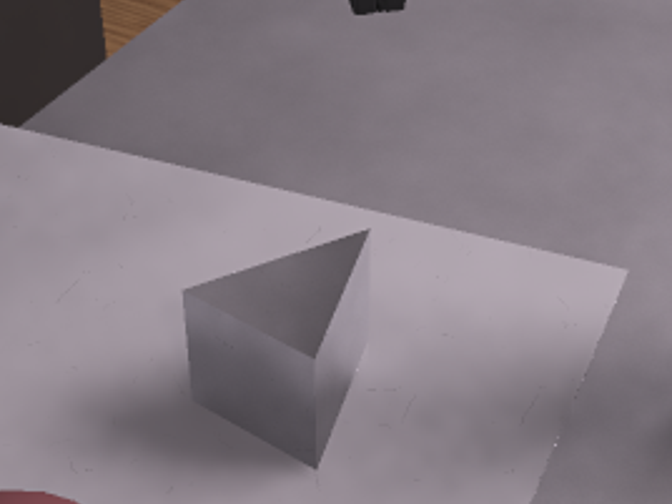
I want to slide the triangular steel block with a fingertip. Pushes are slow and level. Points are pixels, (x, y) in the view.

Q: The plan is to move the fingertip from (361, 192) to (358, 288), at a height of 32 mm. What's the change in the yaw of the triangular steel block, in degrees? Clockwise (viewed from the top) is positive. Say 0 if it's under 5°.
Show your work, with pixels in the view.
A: In the view, it goes mostly down.
The center of mass is at (291, 347). Projected to the push's height, it's at (290, 318).
The push's line passes right of the center of mass.
Pushing down, right of the center of mass, turns it clockwise.
Answer: 35
